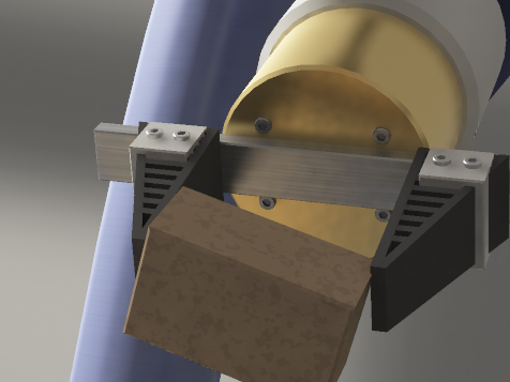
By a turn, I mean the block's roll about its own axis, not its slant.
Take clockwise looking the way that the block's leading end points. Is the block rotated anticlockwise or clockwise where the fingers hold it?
Anticlockwise
